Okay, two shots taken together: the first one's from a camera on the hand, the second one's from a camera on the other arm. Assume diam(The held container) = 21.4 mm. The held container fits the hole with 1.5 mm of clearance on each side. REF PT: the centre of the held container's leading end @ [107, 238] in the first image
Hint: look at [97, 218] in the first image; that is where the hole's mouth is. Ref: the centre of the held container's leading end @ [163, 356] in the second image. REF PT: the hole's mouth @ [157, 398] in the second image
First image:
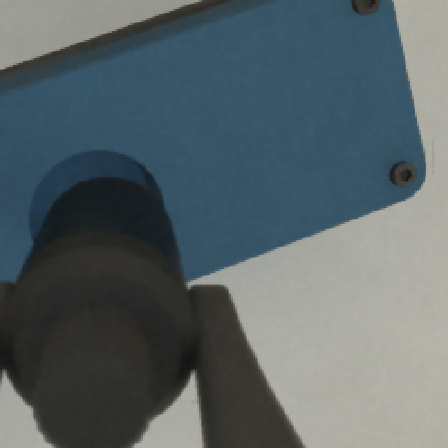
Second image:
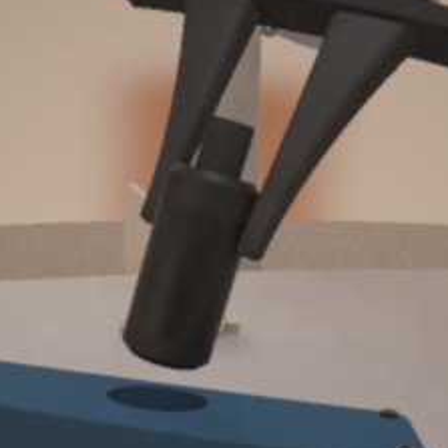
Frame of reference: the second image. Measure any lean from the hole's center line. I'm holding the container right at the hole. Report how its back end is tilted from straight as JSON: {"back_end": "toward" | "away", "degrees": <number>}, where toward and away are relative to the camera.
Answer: {"back_end": "toward", "degrees": 6.1}
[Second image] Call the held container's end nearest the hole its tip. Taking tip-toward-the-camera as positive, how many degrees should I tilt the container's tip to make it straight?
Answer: 6.1 degrees
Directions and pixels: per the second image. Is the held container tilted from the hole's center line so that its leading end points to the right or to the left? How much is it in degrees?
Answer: Left, 10.3°
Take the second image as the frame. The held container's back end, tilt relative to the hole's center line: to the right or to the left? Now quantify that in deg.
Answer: Right, 10.3°
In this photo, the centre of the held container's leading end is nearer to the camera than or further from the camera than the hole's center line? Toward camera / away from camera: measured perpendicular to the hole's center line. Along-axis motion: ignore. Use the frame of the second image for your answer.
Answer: Further
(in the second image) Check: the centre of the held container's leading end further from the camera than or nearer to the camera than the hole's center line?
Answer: Further
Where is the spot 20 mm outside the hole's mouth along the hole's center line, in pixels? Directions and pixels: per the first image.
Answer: [120, 249]
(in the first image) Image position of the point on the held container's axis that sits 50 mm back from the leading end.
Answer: [94, 376]
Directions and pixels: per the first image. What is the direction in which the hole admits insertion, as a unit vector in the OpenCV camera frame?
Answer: [-0.16, -0.23, 0.96]
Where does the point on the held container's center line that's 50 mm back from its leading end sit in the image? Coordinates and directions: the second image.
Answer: [224, 148]
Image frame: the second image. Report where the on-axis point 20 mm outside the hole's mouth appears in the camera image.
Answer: [165, 314]
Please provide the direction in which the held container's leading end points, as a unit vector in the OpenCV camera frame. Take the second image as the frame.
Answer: [-0.28, 0.92, 0.26]
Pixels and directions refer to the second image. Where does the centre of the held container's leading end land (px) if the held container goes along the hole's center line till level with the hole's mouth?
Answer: [160, 397]
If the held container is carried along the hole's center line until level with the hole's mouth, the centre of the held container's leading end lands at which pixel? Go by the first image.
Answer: [97, 223]
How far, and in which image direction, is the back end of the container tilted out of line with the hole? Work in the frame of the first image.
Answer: 11.9° to the left
